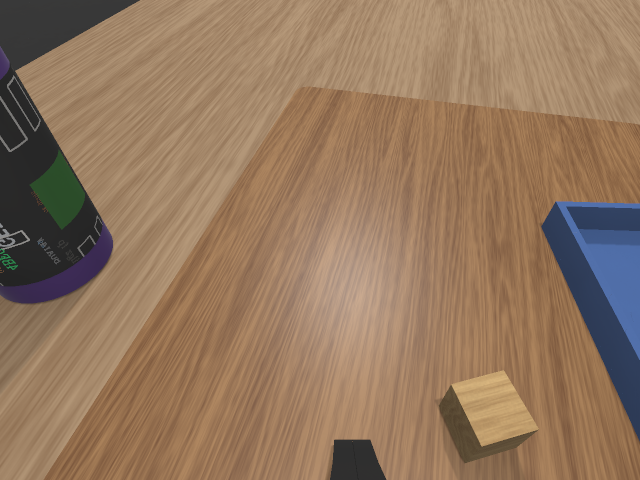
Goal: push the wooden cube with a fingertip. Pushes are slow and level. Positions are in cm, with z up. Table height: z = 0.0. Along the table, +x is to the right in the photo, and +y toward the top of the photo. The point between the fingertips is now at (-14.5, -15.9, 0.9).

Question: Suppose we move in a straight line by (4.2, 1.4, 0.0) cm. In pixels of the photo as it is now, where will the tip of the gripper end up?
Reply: (456, 408)

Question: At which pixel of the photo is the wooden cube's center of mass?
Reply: (484, 416)

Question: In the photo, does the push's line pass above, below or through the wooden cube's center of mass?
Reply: Above it

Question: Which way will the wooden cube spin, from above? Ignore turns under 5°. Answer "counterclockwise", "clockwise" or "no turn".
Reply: clockwise
